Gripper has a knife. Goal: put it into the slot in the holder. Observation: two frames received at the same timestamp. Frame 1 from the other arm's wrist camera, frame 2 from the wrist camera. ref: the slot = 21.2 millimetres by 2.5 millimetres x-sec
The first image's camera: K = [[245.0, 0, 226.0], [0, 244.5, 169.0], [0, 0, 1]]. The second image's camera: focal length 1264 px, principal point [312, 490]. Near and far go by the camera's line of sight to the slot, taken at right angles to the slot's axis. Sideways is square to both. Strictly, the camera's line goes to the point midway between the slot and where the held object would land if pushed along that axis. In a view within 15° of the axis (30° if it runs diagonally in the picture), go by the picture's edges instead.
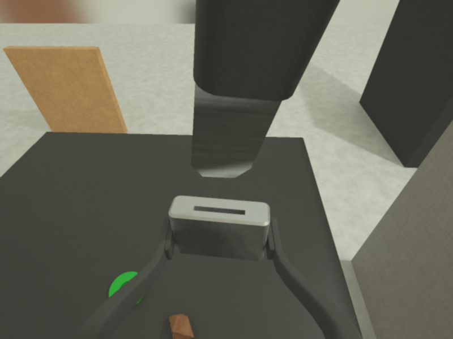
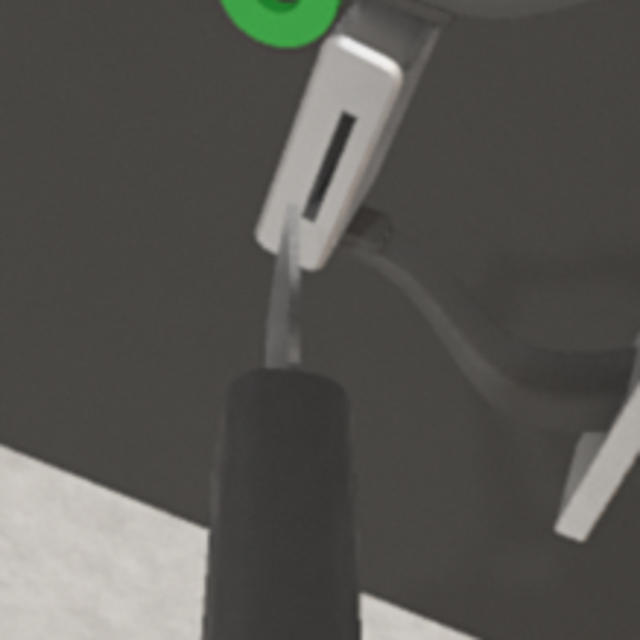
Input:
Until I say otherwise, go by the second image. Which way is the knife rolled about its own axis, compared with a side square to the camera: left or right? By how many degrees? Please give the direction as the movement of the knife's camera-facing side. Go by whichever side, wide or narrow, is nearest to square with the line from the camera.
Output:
right, 8 degrees
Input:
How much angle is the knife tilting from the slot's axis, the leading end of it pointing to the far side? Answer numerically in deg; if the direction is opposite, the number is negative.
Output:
14
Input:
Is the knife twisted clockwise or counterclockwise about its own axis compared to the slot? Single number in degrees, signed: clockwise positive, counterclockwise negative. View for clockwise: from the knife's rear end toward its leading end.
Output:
-9
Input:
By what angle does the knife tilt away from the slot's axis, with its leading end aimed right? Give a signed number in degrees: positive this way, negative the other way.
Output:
-16
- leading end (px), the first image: [218, 176]
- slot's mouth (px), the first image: [219, 210]
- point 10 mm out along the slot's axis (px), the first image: [218, 193]
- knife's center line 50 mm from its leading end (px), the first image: [251, 48]
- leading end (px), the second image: [283, 236]
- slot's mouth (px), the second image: [327, 169]
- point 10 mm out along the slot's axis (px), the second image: [304, 205]
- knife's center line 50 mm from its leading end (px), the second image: [279, 474]
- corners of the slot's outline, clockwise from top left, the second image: [342, 109], [357, 117], [314, 224], [300, 216]
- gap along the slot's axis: 18.3 mm
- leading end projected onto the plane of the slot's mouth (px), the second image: [327, 168]
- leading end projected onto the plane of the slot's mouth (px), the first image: [219, 210]
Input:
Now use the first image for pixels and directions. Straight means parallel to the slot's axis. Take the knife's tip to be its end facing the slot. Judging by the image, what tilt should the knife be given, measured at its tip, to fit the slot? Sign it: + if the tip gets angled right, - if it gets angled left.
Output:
8°
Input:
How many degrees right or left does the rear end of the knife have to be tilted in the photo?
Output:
8° left.
